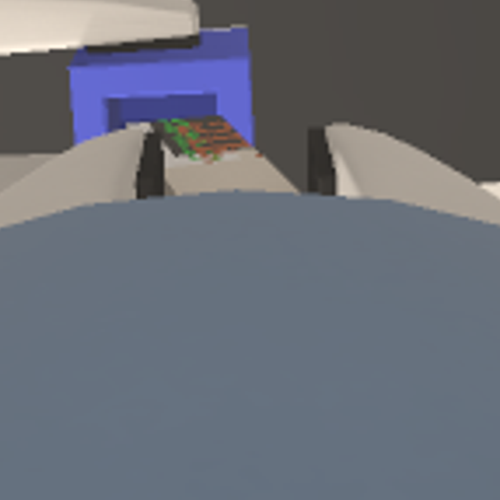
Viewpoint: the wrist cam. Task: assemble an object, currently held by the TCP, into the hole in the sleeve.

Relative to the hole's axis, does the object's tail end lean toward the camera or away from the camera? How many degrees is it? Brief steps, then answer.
Tip at [173, 140]
20 mm back along its center line: [205, 179]
If it were straight, that would be at [167, 183]
The difference has a component of 7.9 px toward the camera
At about 6.27 px/mm, that's 7.9 / 6.27 = 1.3 mm
Its tail end leans asin(1.3 / 20) = 4° that way, so its tip points away from the camera
So: toward, 4°
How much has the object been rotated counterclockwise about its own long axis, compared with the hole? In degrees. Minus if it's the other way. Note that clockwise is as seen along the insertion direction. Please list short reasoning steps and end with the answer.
Across its tip, its midline runs from [126, 146] to [219, 135]
Matched to the hole, that would run from [126, 147] to [219, 134]
So it's rolled about 1° clockwise
So: -1
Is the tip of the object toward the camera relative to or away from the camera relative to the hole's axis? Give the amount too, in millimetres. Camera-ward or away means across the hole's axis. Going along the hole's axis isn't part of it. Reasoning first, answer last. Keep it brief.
Tip at [173, 140], hole at [162, 126]
Gap along the axis ≈ 13.1 mm
Pushed straight in, it lands at [176, 117]
Its miss has a component of 11.3 px toward the camera
Scale that way ≈ 5.36 px/mm
Offset = 11.3 / 5.36 = 2.1 mm
So: toward, 2.1 mm
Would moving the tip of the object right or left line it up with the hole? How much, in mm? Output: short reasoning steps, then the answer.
Tip at [173, 140], hole at [162, 126]
Gap along the axis ≈ 13.1 mm
Pushed straight in, it lands at [176, 117]
Its miss has a component of 12.2 px right
Scale that way ≈ 5.62 px/mm
Offset = 12.2 / 5.62 = 2.2 mm
So: left, 2.2 mm
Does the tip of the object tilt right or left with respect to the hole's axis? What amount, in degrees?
left, 16°
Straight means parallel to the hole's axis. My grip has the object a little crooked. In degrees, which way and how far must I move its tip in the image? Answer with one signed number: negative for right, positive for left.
-16°
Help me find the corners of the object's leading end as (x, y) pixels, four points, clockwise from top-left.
[125, 124], [219, 114], [220, 157], [127, 168]
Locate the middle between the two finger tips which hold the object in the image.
[236, 185]
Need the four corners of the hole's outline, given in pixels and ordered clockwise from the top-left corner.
[106, 99], [215, 94], [219, 153], [110, 158]
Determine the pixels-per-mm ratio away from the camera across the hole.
5.3
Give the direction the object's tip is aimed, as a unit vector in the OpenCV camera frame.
[-0.22, -0.19, 0.96]
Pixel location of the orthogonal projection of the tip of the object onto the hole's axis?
[158, 150]
